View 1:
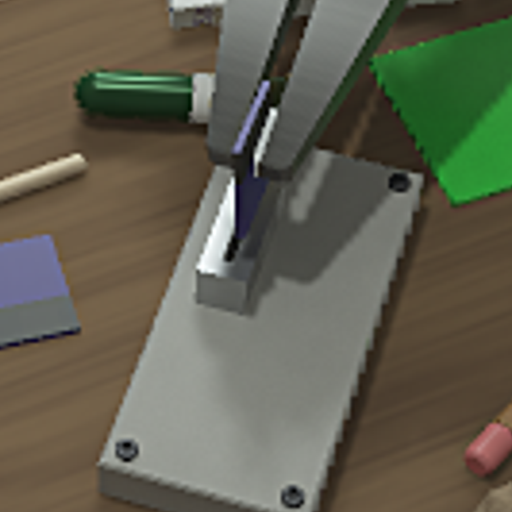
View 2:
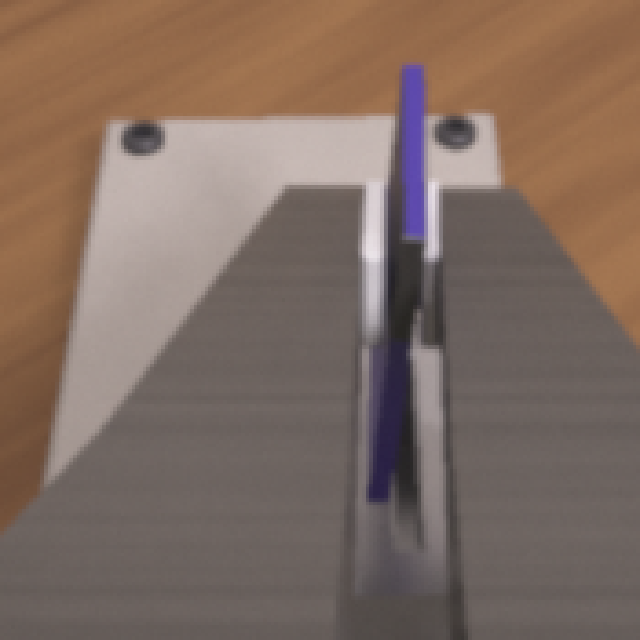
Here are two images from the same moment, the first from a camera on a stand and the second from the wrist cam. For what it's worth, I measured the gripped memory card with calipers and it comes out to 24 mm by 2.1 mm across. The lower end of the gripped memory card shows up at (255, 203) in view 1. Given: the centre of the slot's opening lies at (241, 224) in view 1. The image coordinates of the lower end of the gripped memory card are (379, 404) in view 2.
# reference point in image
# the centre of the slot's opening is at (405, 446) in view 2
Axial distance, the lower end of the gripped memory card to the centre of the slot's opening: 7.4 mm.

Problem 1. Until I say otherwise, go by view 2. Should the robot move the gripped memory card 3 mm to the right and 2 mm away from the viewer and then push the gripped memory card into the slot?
Not yet. Tilt the gripped memory card's tail end 6 degrees to the left, pivoting on its lower end. Then make that move, and guide it straight in.
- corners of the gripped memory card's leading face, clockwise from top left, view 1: (266, 168), (274, 169), (244, 240), (236, 238)
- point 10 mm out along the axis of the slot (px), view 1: (244, 199)
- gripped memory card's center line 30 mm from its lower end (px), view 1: (251, 121)
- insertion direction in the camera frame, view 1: [0.02, 0.54, 0.84]
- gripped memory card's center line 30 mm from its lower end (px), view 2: (412, 163)
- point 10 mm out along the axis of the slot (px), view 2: (405, 373)
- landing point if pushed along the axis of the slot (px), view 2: (379, 458)
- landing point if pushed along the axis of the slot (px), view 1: (253, 222)
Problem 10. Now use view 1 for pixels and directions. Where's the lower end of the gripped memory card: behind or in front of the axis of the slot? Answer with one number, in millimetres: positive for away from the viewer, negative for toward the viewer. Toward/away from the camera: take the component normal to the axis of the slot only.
1
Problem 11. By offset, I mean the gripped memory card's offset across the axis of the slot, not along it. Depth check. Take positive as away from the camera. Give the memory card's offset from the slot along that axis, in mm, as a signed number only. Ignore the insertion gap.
+1
